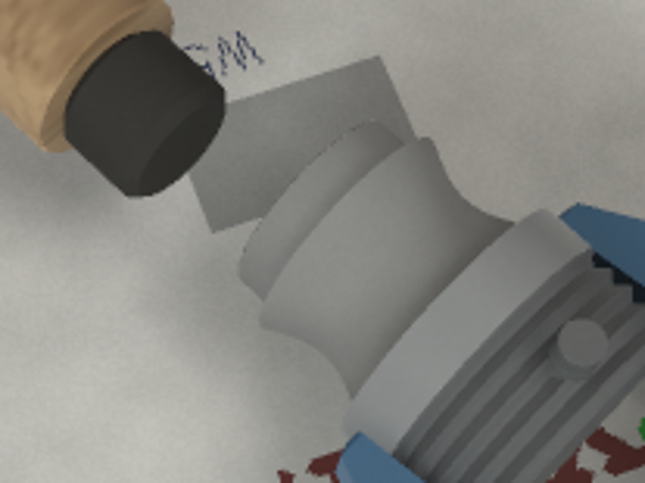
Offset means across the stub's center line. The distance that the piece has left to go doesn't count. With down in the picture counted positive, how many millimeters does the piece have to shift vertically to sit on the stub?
8.0 mm
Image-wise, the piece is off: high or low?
High
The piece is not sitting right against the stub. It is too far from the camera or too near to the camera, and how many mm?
Too far from the camera, by 7.3 mm.
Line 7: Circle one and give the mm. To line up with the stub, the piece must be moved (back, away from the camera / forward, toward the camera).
Forward, toward the camera, 7.3 mm
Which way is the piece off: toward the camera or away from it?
Away from the camera, 7.3 mm.
